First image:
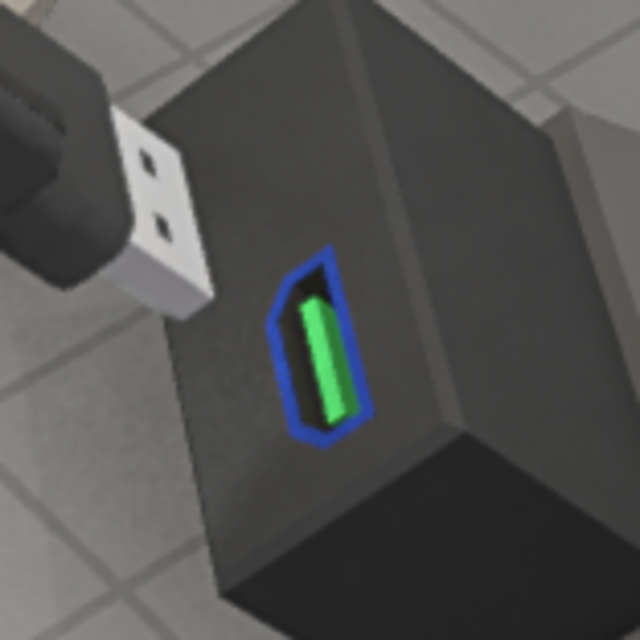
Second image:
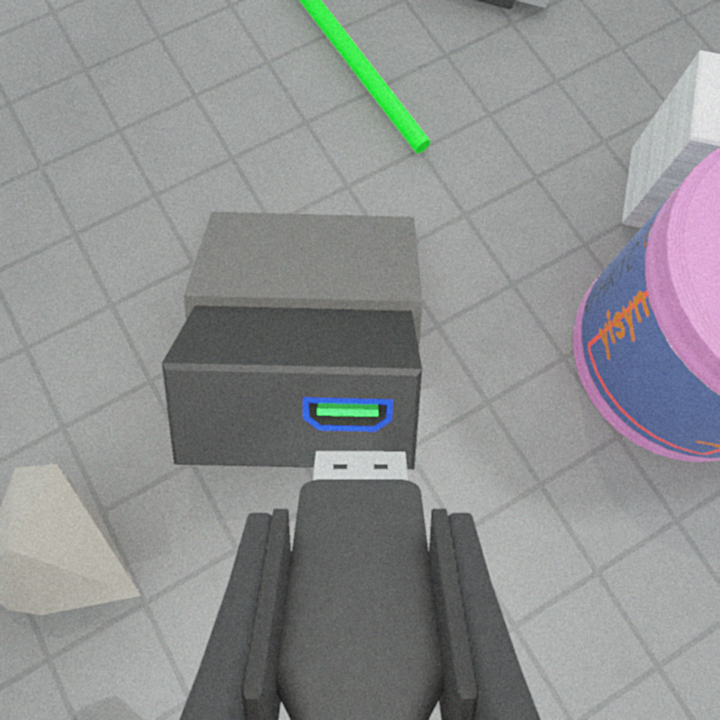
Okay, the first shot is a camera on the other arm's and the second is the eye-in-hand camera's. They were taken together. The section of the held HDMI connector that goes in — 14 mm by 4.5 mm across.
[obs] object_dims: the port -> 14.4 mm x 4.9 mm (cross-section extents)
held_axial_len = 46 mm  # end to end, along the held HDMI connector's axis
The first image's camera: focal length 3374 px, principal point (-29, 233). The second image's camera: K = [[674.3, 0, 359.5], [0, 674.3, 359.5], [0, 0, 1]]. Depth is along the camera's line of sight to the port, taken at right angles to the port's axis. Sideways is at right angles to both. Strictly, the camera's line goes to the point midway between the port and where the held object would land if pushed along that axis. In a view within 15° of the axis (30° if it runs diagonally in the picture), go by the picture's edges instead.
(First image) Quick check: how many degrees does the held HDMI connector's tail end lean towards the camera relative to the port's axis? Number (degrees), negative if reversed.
0
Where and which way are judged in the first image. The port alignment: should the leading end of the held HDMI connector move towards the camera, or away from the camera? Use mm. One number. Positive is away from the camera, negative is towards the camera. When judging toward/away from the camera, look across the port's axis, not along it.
3
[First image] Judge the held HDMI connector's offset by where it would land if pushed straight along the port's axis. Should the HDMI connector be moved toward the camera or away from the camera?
away from the camera
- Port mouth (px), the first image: (315, 354)
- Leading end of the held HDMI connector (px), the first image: (172, 244)
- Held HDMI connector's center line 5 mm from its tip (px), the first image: (122, 209)
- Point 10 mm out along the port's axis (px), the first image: (222, 291)
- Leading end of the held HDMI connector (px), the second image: (360, 462)
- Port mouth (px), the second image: (347, 414)
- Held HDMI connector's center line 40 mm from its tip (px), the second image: (359, 681)
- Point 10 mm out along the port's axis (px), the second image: (346, 445)
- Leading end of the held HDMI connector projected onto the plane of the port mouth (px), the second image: (360, 404)
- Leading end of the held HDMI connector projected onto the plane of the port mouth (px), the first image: (345, 361)
